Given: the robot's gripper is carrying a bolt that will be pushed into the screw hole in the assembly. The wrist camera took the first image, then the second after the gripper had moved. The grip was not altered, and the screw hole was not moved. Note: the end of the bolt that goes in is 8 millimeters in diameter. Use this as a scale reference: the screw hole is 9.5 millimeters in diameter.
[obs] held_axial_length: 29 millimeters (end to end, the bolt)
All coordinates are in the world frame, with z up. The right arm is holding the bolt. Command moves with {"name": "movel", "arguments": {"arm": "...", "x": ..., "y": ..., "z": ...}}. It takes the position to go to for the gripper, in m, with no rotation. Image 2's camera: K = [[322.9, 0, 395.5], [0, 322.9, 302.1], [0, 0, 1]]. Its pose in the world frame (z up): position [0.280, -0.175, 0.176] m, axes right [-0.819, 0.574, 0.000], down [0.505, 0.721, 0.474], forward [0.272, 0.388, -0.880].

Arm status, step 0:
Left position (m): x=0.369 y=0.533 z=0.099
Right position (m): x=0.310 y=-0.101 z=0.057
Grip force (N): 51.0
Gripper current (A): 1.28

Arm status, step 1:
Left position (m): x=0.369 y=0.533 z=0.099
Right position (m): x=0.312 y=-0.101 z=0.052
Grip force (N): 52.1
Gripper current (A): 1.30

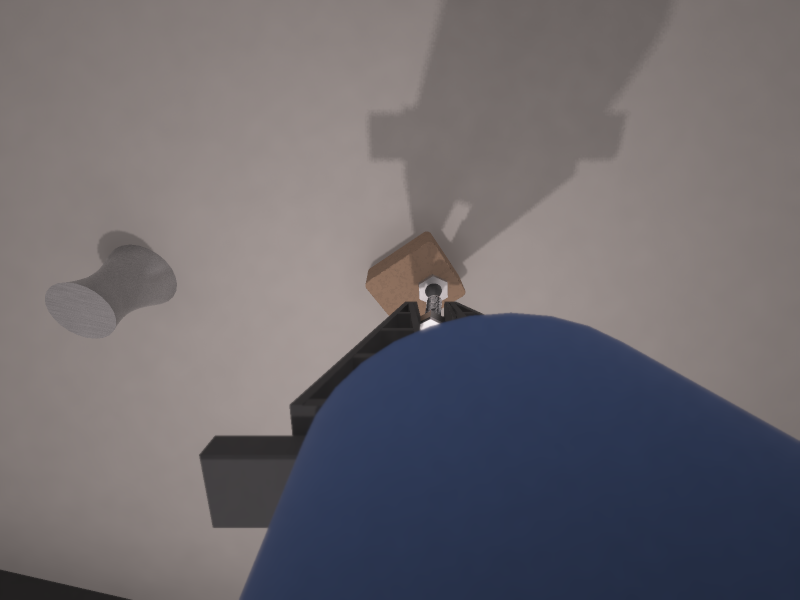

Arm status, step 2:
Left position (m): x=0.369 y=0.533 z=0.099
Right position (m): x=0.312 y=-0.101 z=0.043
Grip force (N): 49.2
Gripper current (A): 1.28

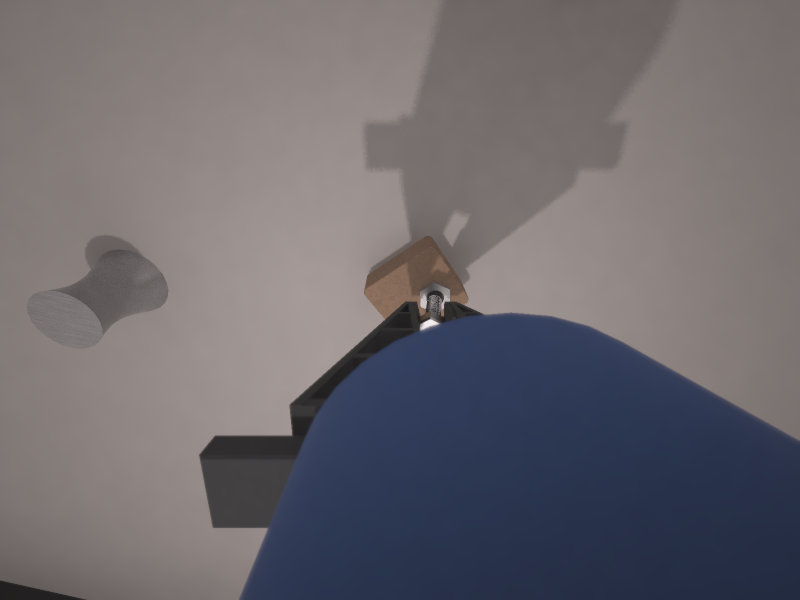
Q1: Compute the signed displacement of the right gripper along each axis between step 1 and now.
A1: x=0.000 y=0.000 z=-0.009
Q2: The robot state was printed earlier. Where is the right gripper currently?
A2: x=0.312 y=-0.101 z=0.043
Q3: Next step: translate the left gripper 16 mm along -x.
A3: {"name": "movel", "arguments": {"arm": "left", "x": 0.353, "y": 0.533, "z": 0.099}}
